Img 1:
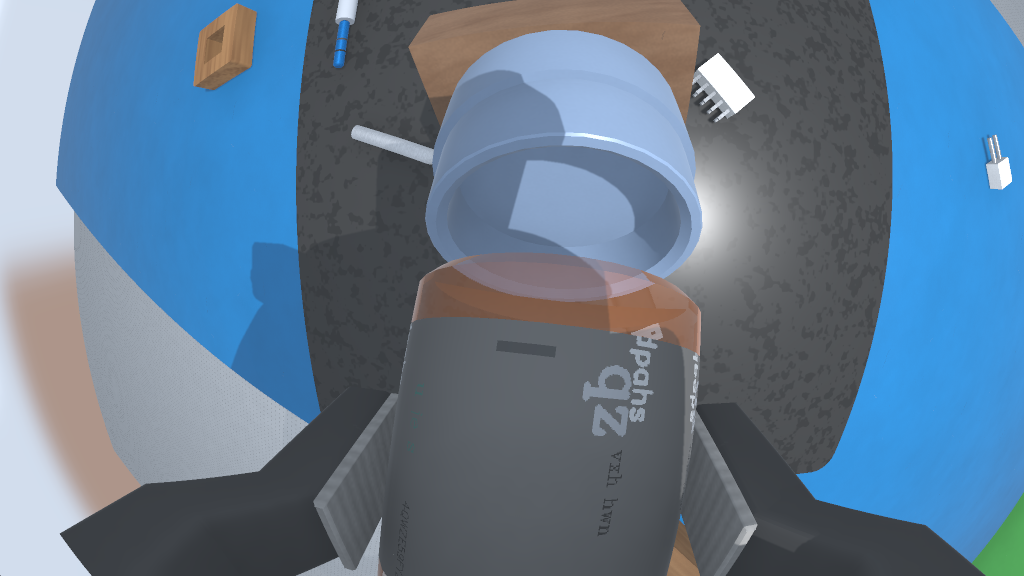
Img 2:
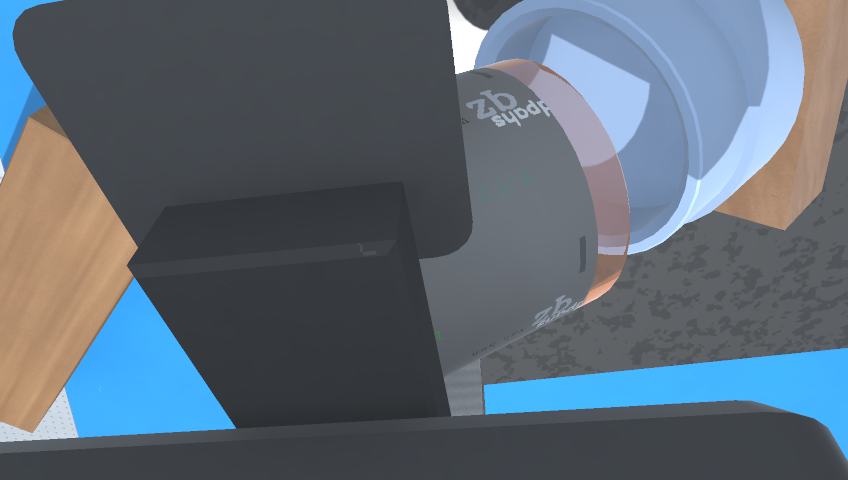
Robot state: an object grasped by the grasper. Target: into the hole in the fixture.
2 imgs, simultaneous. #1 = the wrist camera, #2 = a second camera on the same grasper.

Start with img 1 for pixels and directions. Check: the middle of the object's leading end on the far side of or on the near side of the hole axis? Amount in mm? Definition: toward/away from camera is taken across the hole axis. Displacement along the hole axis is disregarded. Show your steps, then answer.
Img 1: leading end at (559, 301), hole at (563, 242)
Img 2: leading end at (541, 183), hole at (566, 138)
Let g be the gap along the axis, d the offset away from img 1's camera, and s the offset to the right in img 1
s ≈ -0.4 mm
In img 1 it looks 10.2 mm out along the axis: 0.83 g + 0.56 d = 10.2
In img 2 it looks 4.7 mm across the axis (down is positive): -0.66 d + 0.75 s = 4.7
Solving: g = 17.4 mm, d = -7.6 mm
Answer: Near side, 7.6 mm

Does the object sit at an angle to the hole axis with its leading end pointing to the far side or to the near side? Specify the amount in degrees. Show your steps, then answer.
If it were straight, the object would be seen about 65° from end-on
It's seen about 76° from end-on
Its rear end leans 76 - 65 = 11° to the far side, so its leading end points to the near side
Answer: Near side, 11 degrees

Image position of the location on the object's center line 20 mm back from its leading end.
(545, 416)

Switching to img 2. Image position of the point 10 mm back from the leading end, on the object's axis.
(499, 200)

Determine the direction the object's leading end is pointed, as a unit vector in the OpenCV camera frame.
[0.87, -0.35, 0.35]

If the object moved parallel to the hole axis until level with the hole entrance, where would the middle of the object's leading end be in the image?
(596, 146)

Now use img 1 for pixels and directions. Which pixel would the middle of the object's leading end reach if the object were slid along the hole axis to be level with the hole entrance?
(561, 221)

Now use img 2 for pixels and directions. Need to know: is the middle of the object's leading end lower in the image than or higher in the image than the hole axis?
Lower

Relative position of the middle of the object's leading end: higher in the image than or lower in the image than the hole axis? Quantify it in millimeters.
Lower, 4.8 mm

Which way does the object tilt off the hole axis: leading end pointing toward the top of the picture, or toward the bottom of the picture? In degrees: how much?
Down, 11 degrees

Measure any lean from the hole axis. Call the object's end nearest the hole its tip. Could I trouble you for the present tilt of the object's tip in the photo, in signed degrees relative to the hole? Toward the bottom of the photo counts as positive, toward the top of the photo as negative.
+11°

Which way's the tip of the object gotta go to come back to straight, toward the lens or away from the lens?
Away

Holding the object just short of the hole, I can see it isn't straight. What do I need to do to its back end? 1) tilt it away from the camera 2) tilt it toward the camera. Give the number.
2
